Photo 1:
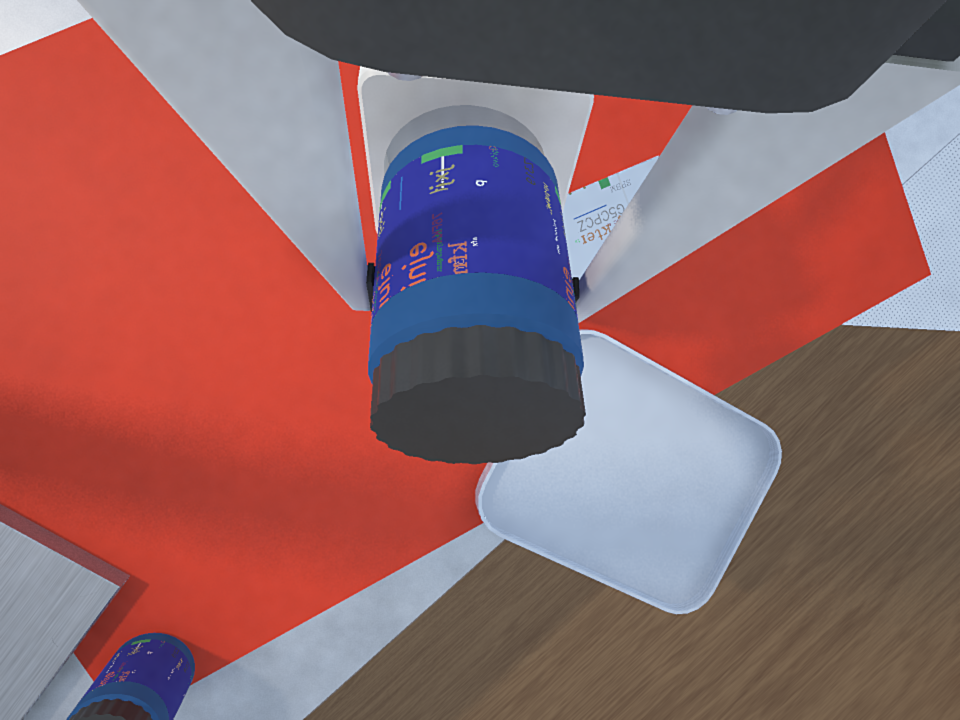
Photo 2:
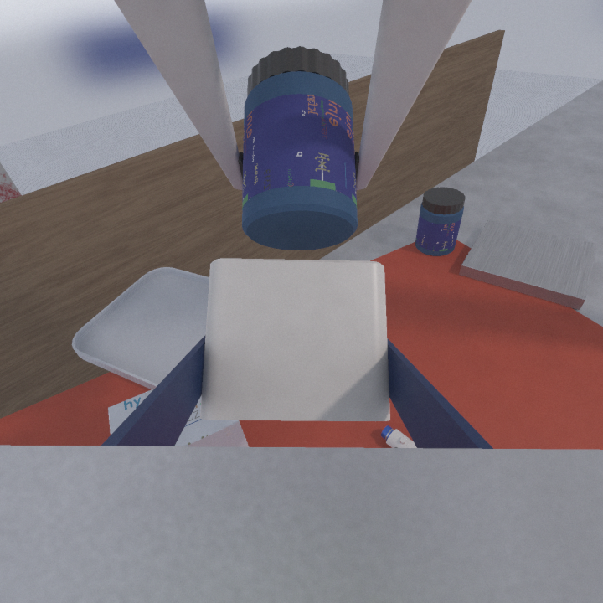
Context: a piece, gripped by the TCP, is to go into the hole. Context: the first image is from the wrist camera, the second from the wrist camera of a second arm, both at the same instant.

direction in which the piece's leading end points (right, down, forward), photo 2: [0.01, 0.98, -0.19]
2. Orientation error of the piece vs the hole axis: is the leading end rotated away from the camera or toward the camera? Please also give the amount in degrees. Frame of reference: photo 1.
away, 1.5 degrees
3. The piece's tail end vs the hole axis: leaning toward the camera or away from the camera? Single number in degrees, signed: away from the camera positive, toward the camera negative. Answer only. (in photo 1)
-1.5
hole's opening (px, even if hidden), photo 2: (300, 283)
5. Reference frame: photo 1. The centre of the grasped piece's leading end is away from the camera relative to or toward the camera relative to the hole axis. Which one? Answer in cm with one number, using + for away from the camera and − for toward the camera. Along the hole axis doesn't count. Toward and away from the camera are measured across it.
-1.2
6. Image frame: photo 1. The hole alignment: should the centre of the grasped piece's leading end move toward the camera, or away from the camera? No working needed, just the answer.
away
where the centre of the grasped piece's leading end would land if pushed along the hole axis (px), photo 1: (470, 148)
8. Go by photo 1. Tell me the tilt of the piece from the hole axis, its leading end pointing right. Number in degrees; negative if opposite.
-1.5
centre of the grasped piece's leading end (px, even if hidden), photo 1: (469, 196)
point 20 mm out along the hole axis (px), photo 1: (465, 220)
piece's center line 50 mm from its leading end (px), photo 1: (474, 334)
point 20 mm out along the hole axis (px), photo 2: (301, 244)
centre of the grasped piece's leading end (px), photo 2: (299, 233)
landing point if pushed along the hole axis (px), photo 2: (299, 276)
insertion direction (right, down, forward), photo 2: [-0.01, 0.98, -0.21]
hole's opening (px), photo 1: (465, 176)
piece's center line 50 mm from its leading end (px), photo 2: (298, 136)
